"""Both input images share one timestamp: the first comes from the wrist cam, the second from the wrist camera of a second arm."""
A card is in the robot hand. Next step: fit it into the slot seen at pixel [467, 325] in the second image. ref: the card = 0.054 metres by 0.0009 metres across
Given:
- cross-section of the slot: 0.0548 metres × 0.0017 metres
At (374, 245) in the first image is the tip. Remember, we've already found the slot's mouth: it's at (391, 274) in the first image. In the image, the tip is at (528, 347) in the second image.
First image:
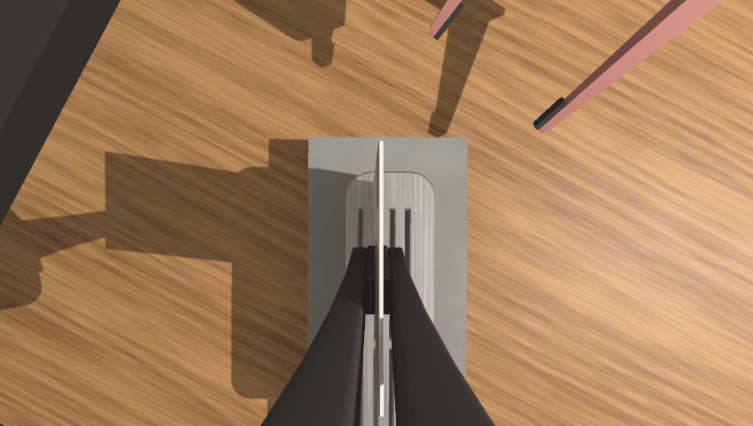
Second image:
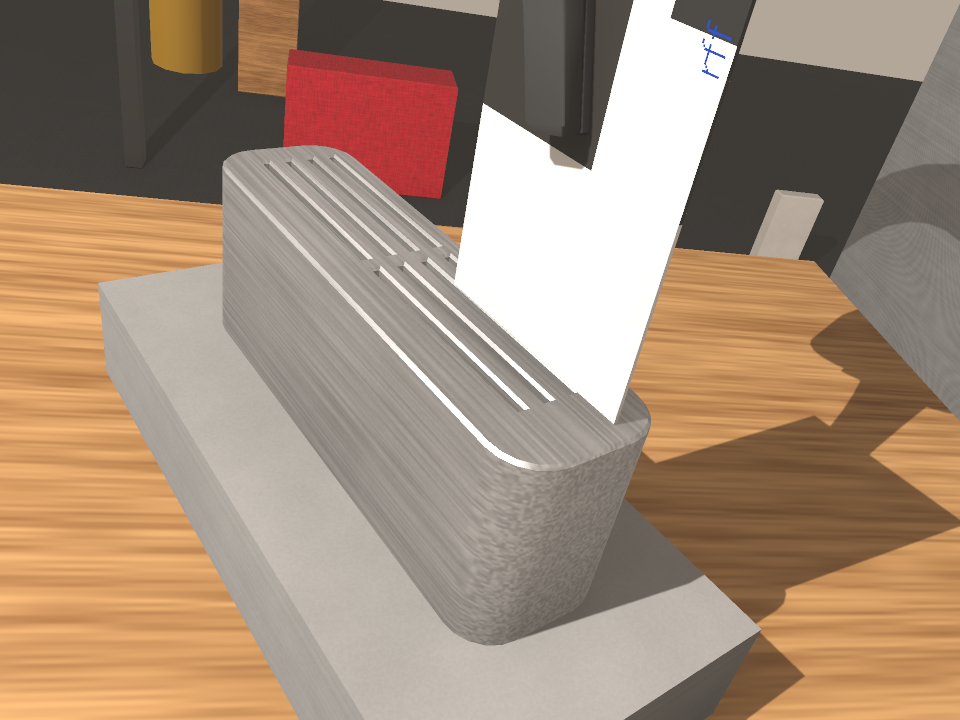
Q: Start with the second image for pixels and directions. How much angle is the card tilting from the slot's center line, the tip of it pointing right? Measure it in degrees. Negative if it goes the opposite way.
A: 1
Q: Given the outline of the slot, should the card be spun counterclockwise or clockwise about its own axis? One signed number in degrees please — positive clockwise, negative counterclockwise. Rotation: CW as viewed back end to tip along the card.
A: 0
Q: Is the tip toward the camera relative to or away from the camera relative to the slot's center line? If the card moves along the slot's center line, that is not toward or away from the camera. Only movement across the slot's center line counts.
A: Toward
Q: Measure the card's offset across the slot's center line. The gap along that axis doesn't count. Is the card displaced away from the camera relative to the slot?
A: No
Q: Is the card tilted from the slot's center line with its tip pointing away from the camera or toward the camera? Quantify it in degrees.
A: Away, 1°
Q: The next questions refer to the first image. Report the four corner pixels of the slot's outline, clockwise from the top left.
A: (389, 211), (393, 211), (393, 337), (389, 337)
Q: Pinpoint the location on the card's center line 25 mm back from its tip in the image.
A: (375, 251)
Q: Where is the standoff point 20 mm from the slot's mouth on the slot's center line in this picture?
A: (393, 282)
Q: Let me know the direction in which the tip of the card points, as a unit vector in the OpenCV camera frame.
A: [-0.03, 0.00, 1.00]
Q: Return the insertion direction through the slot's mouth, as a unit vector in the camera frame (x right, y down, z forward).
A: [0.00, 0.00, 1.00]
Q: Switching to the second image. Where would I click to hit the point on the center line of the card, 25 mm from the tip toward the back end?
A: (552, 243)
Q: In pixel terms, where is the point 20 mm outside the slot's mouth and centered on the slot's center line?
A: (483, 242)
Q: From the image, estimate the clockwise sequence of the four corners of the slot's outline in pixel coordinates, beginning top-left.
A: (398, 265), (405, 264), (548, 396), (542, 399)
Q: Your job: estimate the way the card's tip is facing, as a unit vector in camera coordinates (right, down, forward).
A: [-0.15, 0.80, 0.58]
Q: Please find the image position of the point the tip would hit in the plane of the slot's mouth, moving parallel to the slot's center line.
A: (527, 348)
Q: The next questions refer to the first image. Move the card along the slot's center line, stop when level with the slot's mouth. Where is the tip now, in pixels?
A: (374, 245)
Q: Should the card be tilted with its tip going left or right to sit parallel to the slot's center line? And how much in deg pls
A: Right, 1°
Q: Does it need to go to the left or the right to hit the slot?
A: right
